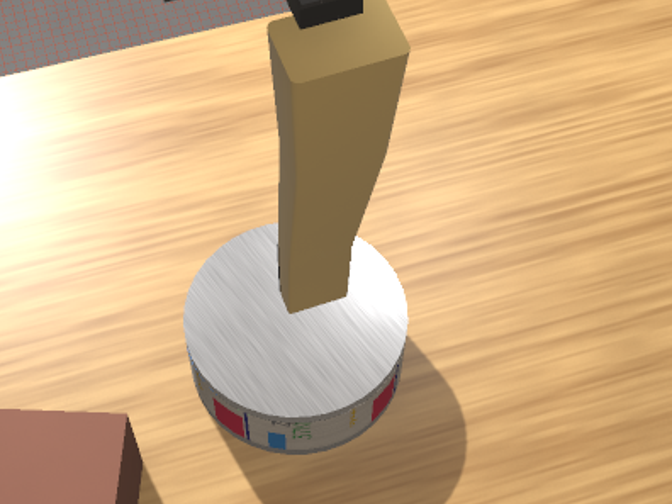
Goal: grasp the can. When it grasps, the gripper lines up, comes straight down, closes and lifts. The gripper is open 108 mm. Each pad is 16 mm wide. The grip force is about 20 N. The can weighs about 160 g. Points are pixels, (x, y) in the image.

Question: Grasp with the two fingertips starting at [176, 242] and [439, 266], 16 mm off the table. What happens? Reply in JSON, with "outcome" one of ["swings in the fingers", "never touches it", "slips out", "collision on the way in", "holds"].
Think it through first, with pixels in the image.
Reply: Way in: clear.
The fingers overlap it by 19 mm from their tips.
They meet a corner or a slope.
That's too steep for friction to hold.
Answer: {"outcome": "slips out"}
